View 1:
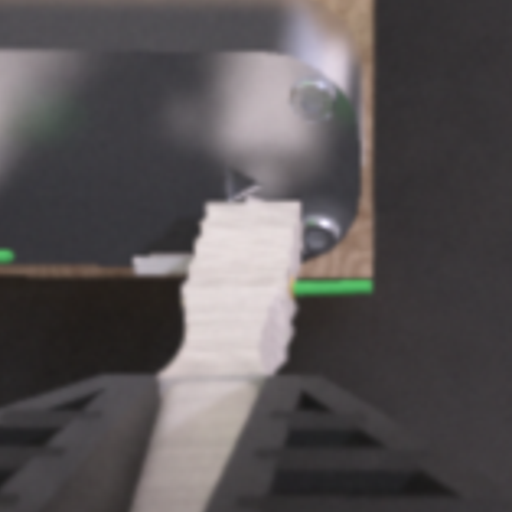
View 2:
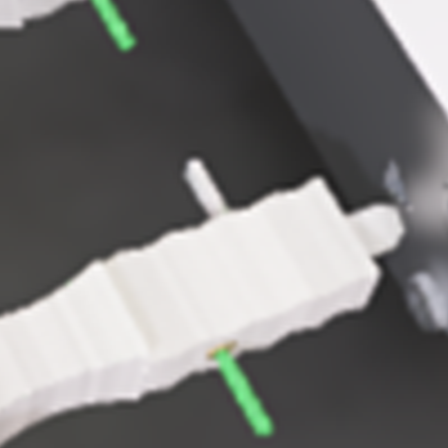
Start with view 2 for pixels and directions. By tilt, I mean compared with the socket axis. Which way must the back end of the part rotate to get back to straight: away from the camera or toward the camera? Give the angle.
Away from the camera, 7.2°
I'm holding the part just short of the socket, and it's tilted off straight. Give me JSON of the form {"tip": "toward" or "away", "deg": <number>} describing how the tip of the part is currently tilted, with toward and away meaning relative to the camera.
{"tip": "away", "deg": 7.2}
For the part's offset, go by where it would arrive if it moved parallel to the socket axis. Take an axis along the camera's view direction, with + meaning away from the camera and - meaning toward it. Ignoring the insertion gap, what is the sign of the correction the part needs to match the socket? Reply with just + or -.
-
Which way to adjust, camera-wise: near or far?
Near.
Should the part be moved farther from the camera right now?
No
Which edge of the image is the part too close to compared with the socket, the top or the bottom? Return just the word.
bottom
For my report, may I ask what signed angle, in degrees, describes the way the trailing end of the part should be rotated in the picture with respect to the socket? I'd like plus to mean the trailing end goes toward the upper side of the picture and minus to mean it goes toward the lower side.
-2.2°
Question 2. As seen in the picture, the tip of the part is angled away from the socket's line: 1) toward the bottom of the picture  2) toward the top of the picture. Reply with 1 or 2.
1
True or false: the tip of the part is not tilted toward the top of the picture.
True
